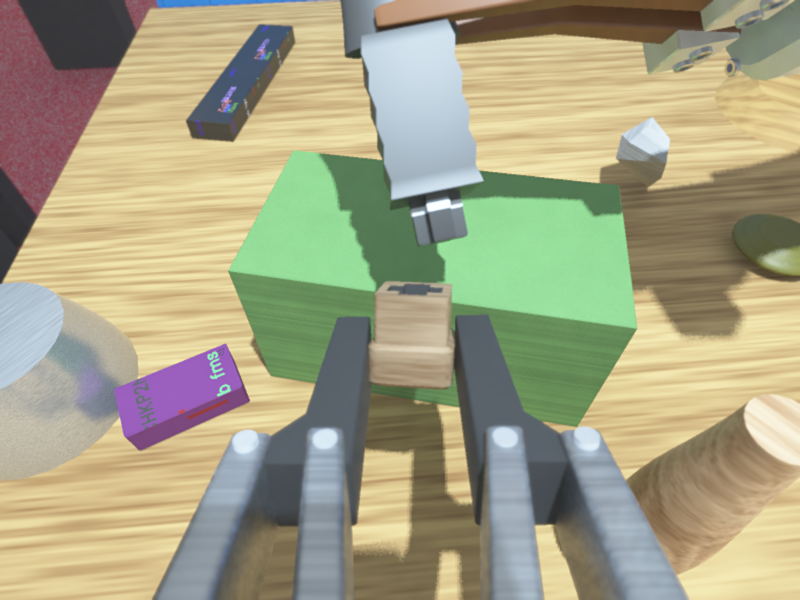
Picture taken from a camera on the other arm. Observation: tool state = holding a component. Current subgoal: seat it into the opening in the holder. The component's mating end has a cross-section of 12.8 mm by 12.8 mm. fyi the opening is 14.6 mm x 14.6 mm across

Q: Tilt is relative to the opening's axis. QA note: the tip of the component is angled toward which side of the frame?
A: Right
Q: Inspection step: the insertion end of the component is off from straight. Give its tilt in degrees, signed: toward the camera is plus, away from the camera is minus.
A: 9°
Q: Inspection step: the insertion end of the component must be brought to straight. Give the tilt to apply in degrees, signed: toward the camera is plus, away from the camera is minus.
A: -9°
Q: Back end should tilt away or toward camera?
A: toward
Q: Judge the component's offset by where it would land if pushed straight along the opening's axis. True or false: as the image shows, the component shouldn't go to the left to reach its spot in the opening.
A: False
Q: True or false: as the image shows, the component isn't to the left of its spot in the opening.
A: True
